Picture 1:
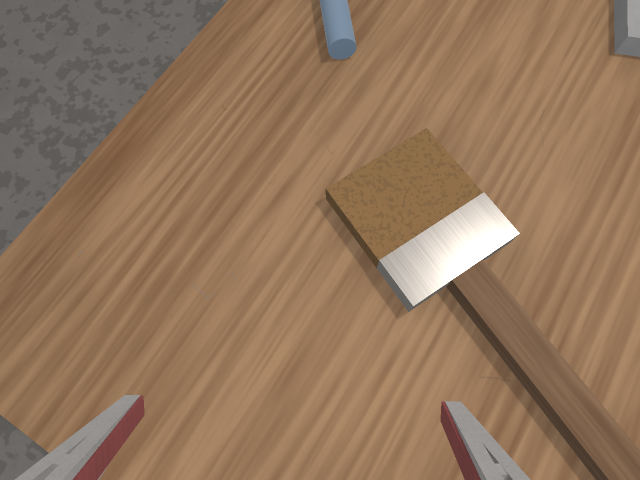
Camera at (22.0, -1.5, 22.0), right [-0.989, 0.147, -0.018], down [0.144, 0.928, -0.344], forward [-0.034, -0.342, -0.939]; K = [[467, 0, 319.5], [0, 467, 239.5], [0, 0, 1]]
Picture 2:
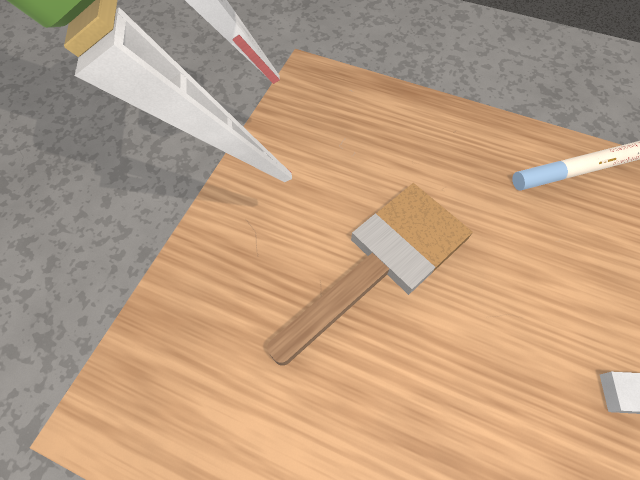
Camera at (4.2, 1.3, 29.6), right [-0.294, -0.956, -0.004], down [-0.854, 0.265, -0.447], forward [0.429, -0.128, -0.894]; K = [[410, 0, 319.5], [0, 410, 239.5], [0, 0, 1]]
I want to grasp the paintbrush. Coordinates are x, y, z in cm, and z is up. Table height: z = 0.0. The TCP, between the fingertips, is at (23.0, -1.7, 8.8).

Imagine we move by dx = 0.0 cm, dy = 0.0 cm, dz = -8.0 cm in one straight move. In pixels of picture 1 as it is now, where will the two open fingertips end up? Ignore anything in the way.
(213, 407) and (398, 410)

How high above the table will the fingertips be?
0.8 cm

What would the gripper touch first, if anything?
Nothing
